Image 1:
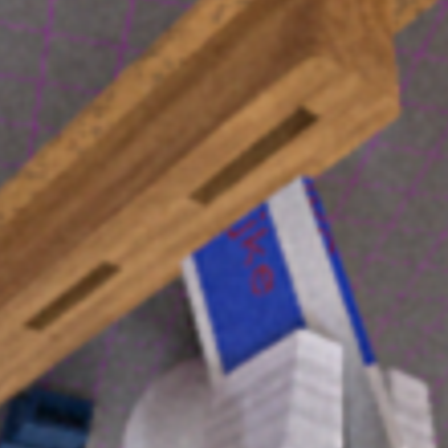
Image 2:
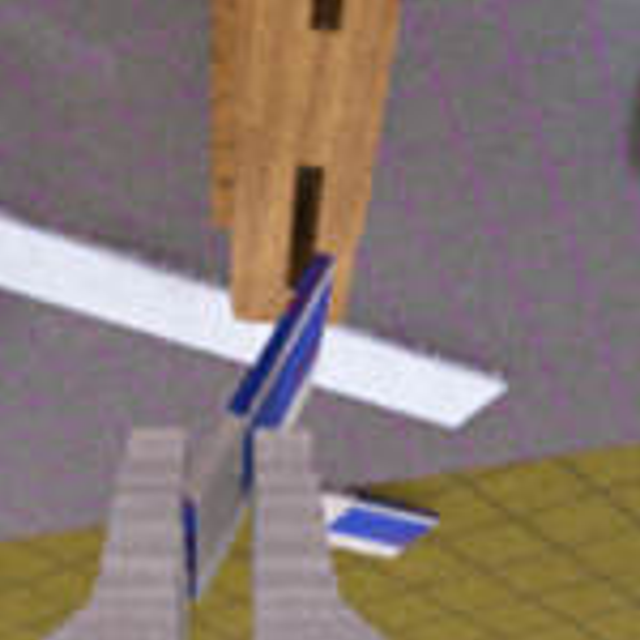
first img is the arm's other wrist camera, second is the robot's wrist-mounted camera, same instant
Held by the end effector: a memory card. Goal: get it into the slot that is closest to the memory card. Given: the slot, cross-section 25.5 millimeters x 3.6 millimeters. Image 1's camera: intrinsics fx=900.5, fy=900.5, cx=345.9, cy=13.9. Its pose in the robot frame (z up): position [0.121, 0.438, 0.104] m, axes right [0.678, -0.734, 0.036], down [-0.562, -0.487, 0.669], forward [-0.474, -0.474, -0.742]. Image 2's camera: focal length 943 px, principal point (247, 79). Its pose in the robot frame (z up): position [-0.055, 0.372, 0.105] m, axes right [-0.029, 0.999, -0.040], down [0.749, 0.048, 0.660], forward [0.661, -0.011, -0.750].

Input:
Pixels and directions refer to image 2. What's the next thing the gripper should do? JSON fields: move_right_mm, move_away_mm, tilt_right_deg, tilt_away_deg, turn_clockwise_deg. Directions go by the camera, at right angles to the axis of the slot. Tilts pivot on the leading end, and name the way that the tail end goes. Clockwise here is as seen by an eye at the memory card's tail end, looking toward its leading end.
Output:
{"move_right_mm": -1.7, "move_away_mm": -1.7, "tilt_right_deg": 25, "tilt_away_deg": 3, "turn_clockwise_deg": 0}
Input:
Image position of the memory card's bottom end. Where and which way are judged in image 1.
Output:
(243, 220)
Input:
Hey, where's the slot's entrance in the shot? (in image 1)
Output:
(250, 158)
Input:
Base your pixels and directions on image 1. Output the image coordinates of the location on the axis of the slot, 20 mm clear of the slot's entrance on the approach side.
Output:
(243, 288)
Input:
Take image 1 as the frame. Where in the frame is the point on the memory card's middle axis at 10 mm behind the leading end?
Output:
(266, 296)
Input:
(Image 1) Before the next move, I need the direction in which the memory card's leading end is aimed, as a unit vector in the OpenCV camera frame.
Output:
[-0.33, -0.82, 0.47]
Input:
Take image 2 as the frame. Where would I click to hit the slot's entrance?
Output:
(304, 232)
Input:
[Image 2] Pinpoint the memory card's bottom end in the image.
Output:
(318, 315)
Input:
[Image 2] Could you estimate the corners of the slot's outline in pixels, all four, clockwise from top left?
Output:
(296, 164), (325, 166), (310, 290), (285, 289)
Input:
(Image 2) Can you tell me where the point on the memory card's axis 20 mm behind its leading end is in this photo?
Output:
(245, 451)
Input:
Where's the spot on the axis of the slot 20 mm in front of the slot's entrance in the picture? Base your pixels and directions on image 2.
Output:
(305, 366)
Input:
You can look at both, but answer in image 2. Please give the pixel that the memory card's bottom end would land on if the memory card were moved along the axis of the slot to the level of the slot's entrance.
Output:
(317, 240)
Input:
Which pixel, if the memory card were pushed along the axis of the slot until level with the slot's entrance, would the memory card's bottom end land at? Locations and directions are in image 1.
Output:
(247, 147)
